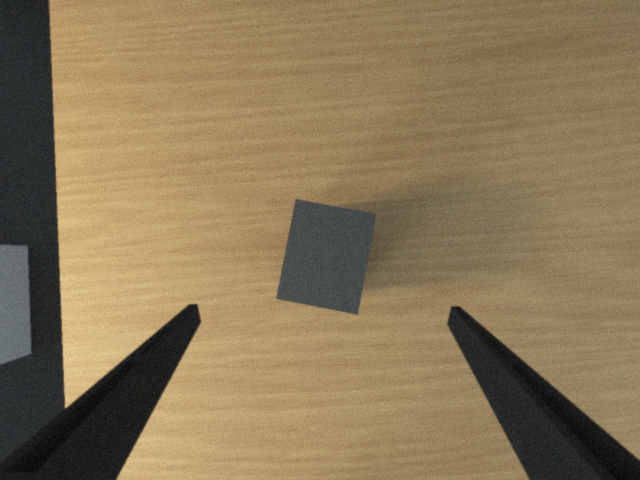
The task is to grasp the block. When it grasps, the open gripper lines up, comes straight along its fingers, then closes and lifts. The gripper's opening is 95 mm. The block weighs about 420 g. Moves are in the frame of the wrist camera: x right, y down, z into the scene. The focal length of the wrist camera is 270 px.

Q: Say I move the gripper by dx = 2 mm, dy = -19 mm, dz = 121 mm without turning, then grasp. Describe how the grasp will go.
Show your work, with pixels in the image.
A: Open fingertips: [266, 251] and [381, 251]
Their height above the table: 76 mm
Way in: clear.
The fingers overlap it by 23 mm from their tips.
Width at the pads: 67 mm
Once gripped, the pads press on it about 10° from head-on.
Weight: about 420 g
Center of mass: [325, 255]
The pads can hold that.
Answer: It's held firmly, and lifts cleanly.
